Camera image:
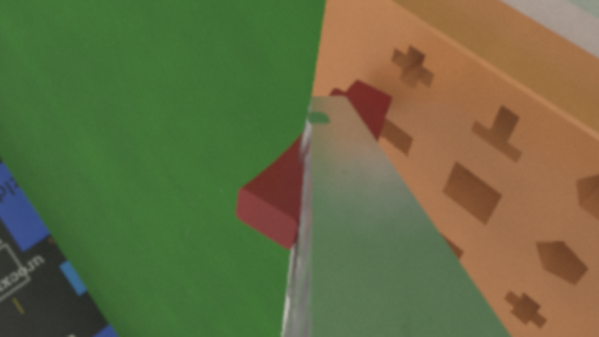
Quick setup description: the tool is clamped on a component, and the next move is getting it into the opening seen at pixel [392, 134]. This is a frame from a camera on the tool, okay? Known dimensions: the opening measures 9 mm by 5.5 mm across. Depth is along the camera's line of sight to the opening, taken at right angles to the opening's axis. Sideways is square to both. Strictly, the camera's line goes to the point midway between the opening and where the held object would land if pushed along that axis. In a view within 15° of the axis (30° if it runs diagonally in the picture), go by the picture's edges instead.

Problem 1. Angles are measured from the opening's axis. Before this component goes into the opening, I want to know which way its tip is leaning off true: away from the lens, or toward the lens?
Away from the lens
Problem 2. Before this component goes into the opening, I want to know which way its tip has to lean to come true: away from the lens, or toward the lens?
Toward the lens
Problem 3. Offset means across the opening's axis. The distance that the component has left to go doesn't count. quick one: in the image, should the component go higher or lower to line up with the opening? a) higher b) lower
b
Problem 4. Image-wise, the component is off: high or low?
High
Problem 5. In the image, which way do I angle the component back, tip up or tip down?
Tip down
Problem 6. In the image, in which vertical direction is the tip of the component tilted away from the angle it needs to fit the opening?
Up
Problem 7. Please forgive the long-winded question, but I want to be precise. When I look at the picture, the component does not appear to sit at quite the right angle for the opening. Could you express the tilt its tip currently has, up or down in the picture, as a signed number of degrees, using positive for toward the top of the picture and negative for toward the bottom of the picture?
+9°
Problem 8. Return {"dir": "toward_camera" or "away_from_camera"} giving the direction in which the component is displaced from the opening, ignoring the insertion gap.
{"dir": "toward_camera"}
